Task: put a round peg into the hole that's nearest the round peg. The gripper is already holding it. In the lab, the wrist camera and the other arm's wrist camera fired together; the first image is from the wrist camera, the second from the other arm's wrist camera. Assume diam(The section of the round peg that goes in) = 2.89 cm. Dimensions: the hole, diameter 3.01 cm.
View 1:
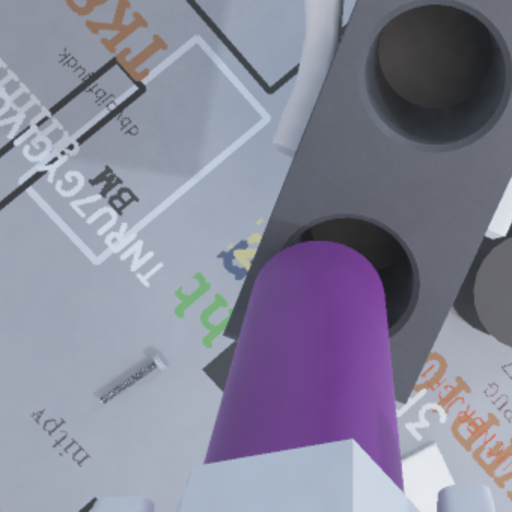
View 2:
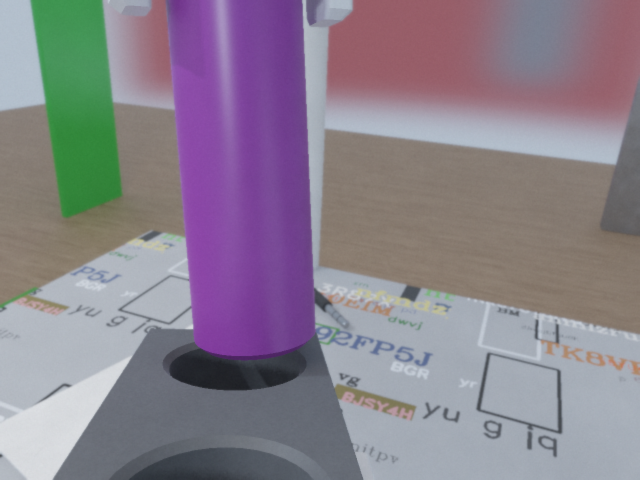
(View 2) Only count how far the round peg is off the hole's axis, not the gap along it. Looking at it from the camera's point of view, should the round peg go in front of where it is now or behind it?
front
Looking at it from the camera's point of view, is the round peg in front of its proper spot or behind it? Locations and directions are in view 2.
behind
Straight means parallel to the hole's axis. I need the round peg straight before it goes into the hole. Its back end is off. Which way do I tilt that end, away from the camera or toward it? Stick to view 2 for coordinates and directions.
Away from the camera.
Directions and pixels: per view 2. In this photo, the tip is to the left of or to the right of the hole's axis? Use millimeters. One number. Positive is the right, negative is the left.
4.5
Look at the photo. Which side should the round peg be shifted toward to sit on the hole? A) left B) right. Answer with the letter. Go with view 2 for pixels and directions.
A
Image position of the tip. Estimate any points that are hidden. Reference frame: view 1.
[318, 299]
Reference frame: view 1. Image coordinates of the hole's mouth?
[346, 283]
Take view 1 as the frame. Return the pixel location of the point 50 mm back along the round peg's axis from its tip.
[307, 429]
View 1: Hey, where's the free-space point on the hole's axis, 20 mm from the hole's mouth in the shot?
[335, 322]
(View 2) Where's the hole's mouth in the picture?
[236, 360]
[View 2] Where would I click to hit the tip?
[256, 338]
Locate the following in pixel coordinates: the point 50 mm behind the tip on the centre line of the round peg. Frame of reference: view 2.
[243, 126]
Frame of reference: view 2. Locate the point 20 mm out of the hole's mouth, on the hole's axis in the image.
[239, 276]
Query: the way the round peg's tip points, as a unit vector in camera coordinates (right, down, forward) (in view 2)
[0.04, 0.98, 0.19]
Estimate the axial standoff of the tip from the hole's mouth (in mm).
3.9 mm
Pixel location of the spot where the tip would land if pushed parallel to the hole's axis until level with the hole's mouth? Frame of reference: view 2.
[255, 354]
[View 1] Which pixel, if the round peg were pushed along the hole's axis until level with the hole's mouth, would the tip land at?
[321, 292]
